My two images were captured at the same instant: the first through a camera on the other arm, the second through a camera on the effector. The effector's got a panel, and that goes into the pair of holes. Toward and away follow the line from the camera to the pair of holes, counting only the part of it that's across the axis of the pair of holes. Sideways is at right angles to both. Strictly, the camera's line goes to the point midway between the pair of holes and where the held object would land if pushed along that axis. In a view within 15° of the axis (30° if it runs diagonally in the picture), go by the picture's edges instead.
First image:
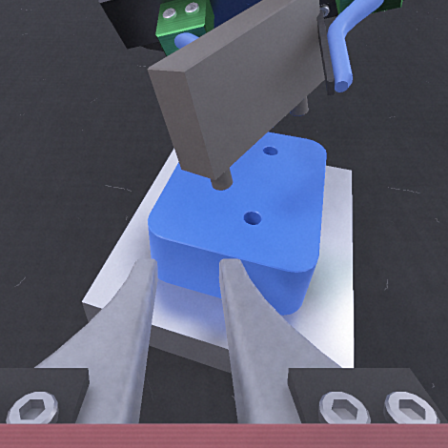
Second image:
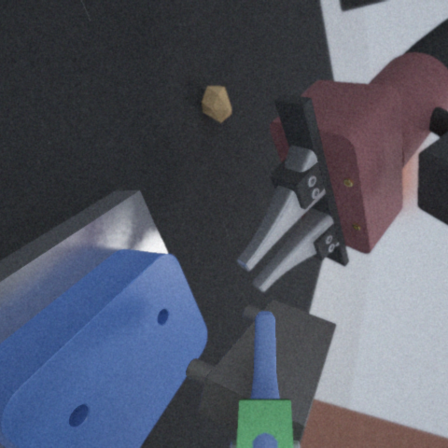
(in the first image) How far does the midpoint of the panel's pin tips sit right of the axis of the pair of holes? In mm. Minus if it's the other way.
-1.2
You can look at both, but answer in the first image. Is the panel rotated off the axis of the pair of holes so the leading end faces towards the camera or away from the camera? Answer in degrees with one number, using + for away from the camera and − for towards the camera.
-2
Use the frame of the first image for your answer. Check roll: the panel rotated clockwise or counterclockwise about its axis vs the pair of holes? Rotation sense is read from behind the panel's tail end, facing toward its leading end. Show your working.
Across its leading end, its midline runs from [256, 144] to [272, 147]
Matched to the pair of holes, that would run from [255, 146] to [274, 145]
So it's rolled about 24° clockwise
Final answer: Clockwise
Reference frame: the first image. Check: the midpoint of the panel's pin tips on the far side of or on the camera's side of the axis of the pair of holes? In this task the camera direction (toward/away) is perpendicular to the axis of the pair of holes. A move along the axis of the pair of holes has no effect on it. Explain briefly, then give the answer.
The first image: leading end at [264, 145], pair of holes at [262, 180]
The second image: leading end at [222, 334], pair of holes at [127, 359]
Let g be the gap along the axis, d the offset away from the first image's camera, and s the offset to the right in the first image
s ≈ -1.2 mm
In the first image it looks 10.5 mm out along the axis: 0.76 g + 0.65 d = 10.5
In the second image it looks -17.2 mm across the axis (down is positive): 0.93 d - 0.36 s = -17.2
Solving: g = 30.0 mm, d = -19.0 mm
Final answer: Camera's side
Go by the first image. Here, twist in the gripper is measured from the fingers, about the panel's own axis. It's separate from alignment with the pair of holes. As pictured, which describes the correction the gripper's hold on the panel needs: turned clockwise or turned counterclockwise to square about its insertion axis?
It needs to be turned counterclockwise.
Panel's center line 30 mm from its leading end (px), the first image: [246, 49]
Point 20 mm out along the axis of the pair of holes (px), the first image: [269, 138]
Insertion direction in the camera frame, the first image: [0.00, 0.77, 0.64]
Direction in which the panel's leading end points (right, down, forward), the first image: [0.26, 0.80, 0.54]
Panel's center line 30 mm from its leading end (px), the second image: [299, 368]
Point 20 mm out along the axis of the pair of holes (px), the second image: [169, 373]
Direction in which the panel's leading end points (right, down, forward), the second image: [-0.91, -0.28, 0.29]
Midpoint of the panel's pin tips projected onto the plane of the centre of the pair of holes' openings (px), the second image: [160, 320]
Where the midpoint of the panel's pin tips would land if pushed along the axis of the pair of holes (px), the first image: [253, 213]
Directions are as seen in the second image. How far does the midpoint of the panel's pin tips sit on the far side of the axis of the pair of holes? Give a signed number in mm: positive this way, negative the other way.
9.5
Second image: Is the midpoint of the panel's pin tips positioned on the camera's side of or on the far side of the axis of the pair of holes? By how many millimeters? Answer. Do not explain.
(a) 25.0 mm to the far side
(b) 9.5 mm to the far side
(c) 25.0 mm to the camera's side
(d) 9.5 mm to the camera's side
b
